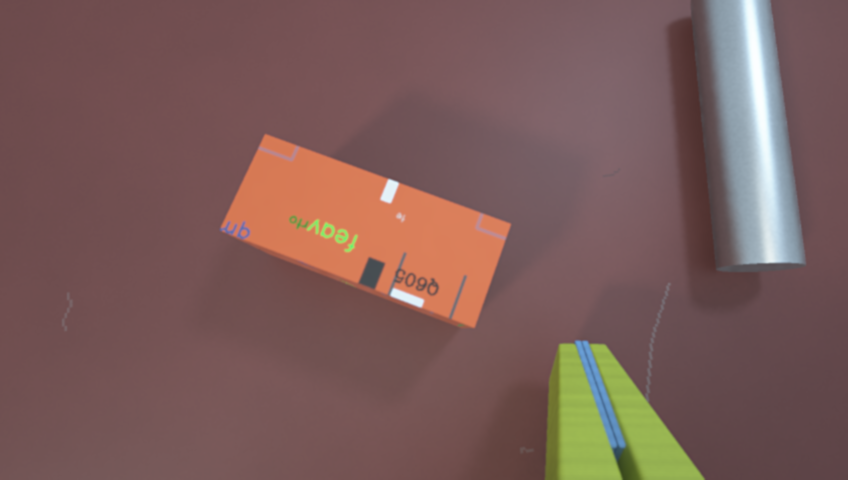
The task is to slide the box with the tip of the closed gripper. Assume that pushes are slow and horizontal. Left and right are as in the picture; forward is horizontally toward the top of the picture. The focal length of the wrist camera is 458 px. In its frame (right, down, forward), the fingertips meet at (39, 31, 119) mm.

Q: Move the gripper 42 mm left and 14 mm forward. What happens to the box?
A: It slides, and turns clockwise by about 10° (seen from above).
